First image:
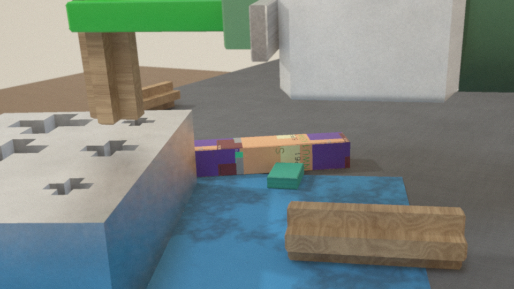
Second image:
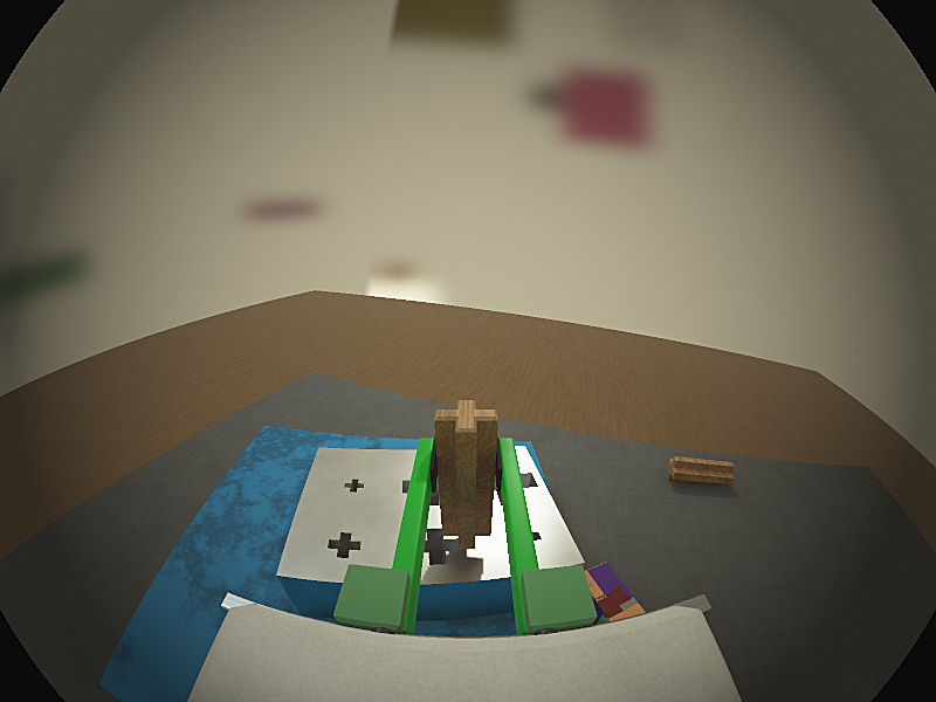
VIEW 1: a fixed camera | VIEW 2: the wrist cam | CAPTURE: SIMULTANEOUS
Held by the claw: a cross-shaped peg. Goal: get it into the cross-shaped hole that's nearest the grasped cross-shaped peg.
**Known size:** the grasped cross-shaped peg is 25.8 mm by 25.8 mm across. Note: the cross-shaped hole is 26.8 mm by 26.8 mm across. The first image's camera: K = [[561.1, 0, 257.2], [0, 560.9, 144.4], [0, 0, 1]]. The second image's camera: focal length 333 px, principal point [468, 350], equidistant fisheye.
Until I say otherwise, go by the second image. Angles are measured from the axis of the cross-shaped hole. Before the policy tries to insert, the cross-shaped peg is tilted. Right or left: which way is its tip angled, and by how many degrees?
Right, 4 degrees
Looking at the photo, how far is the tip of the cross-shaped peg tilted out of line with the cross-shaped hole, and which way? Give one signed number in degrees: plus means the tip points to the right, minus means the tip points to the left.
4°
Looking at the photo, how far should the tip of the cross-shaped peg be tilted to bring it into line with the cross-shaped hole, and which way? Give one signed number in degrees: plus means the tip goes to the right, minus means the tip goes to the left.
-4°
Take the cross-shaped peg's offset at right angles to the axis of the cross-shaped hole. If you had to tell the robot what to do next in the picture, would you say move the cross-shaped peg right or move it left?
I'd say move it left.
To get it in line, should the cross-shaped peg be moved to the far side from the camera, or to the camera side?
To the camera side, 2 mm.
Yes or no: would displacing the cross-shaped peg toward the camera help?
Yes
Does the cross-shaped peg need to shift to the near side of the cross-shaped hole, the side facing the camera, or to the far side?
near
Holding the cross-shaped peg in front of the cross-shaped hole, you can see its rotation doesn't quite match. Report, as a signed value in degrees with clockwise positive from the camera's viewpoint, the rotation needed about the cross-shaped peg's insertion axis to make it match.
-9 degrees
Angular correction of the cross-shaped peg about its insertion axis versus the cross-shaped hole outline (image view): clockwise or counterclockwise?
counterclockwise
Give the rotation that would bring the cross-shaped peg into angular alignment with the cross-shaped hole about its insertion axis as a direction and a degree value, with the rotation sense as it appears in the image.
anticlockwise 9 deg
